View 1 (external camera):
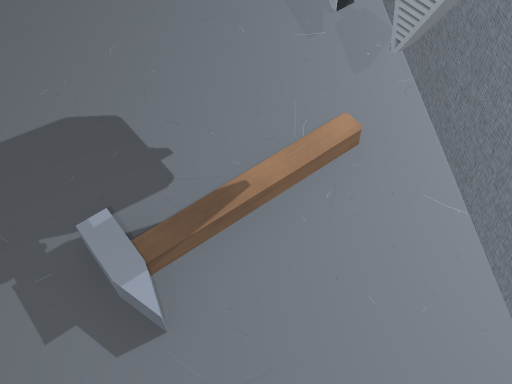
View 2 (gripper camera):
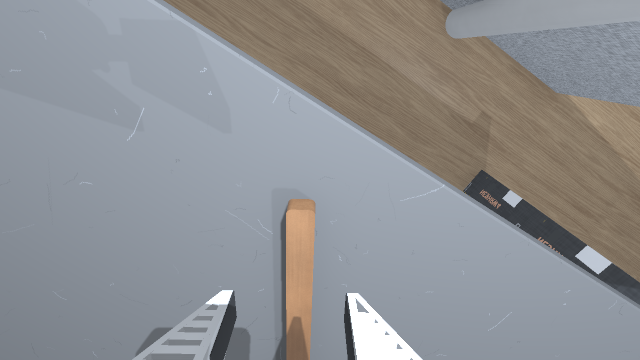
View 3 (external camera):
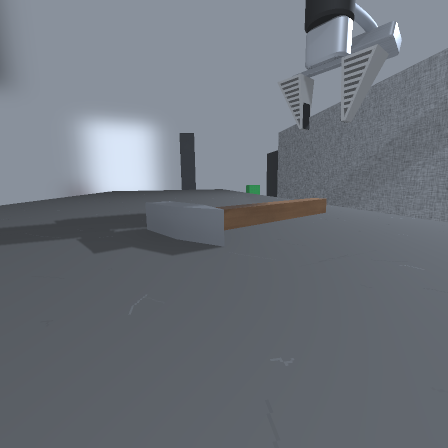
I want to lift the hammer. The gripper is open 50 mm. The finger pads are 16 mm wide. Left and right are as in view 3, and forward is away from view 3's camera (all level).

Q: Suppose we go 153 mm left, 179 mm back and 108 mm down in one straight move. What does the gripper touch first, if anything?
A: The hammer
